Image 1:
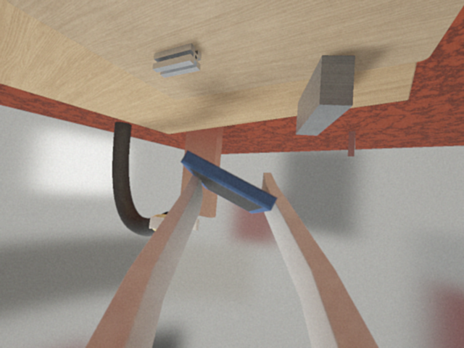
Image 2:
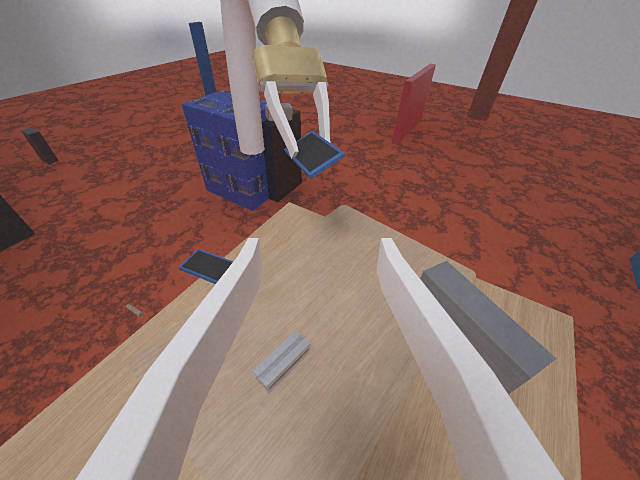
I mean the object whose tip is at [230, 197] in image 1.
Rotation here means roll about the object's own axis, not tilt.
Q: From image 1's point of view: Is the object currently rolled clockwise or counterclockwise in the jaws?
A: clockwise
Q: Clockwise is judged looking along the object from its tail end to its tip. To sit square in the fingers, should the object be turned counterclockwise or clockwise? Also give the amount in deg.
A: counterclockwise, 28°
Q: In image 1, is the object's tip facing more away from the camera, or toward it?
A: away
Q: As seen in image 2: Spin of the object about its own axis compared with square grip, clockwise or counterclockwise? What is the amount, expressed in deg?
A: counterclockwise, 28°
